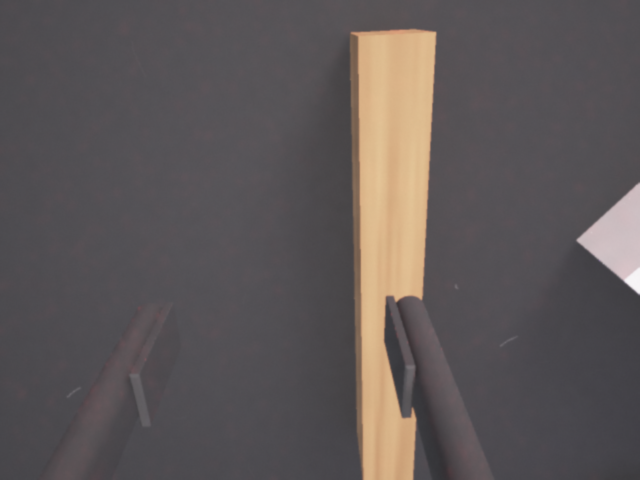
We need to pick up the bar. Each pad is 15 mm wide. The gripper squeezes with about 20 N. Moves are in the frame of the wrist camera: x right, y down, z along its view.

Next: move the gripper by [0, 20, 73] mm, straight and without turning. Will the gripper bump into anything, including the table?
Yes.

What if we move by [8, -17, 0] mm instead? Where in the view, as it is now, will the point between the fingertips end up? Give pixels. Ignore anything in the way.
[310, 259]

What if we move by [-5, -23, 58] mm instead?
[280, 240]

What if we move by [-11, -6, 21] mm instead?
[253, 290]

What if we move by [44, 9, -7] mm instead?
[443, 358]

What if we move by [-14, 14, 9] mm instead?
[238, 363]

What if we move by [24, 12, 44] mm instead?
[354, 332]

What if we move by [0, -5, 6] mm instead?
[283, 300]
